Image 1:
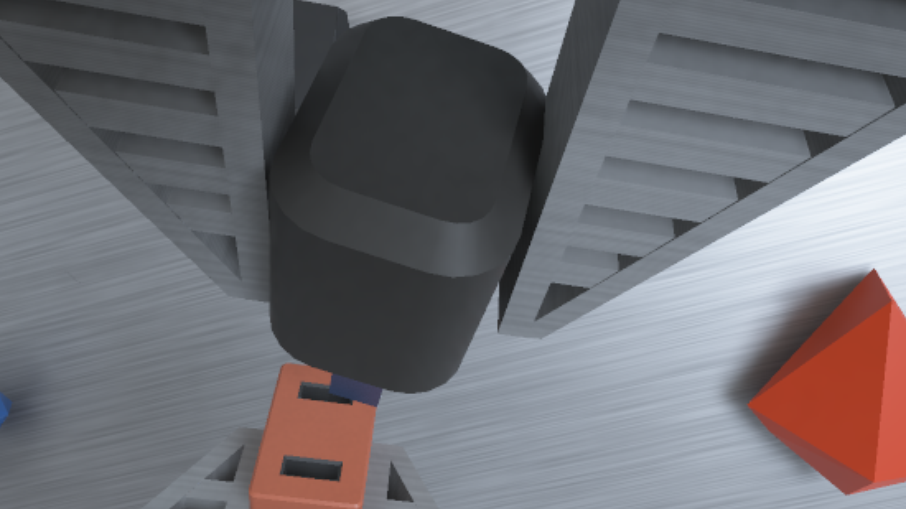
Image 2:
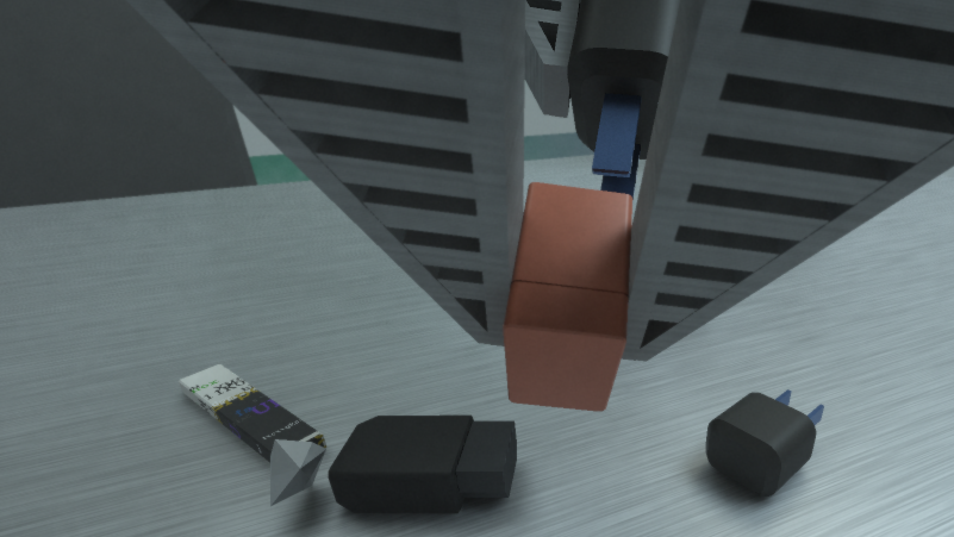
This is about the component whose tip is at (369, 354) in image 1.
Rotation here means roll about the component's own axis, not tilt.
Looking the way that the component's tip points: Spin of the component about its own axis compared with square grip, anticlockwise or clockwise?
Clockwise
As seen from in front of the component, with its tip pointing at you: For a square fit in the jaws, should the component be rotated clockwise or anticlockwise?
Clockwise
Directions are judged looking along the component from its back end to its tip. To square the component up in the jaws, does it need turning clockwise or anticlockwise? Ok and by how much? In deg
9° anticlockwise
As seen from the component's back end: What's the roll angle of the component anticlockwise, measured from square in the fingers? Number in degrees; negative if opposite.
-9
